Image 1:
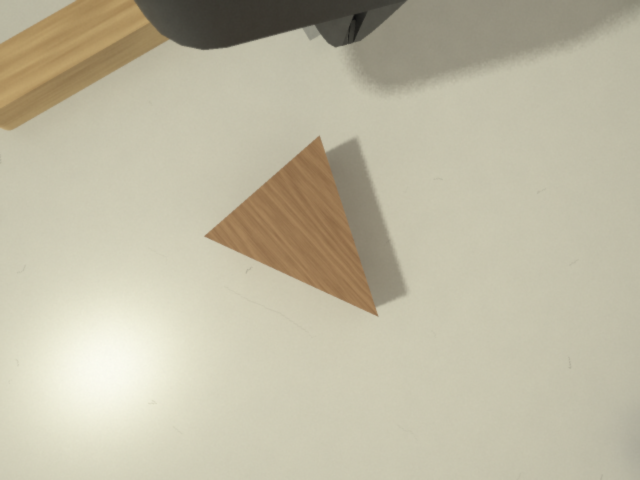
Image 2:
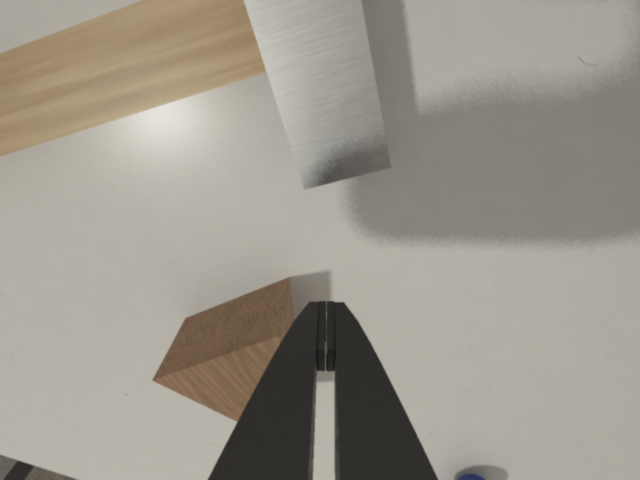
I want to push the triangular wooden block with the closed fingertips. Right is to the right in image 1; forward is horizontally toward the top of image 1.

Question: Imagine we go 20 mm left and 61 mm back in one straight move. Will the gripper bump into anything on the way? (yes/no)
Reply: no
